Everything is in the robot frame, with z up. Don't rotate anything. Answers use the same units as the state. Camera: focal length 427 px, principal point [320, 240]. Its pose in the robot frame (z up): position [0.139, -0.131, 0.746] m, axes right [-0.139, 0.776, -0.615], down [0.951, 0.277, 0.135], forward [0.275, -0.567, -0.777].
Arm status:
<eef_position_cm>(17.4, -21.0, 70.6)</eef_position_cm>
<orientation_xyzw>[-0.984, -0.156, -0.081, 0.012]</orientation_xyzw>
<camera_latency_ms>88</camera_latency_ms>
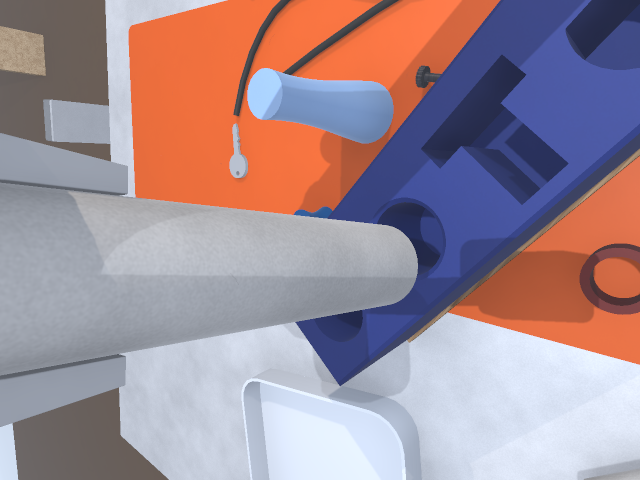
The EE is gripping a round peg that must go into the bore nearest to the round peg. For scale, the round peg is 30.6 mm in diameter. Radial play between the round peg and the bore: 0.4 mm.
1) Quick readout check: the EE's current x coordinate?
17.4 cm
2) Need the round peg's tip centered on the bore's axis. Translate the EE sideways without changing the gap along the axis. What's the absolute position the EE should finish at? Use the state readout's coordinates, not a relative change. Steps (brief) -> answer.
Now at (17.4, -21.0, 70.6)
Move by (-0.6, -0.2, 0.0)
x: 17.4 - 0.6 = 16.8
y: -21.0 - 0.2 = -21.2
z: 70.6 + 0.0 = 70.6
So: (16.8, -21.2, 70.6)
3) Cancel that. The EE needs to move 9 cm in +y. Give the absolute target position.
(17.4, -12.0, 70.6)
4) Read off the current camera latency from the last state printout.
88 ms
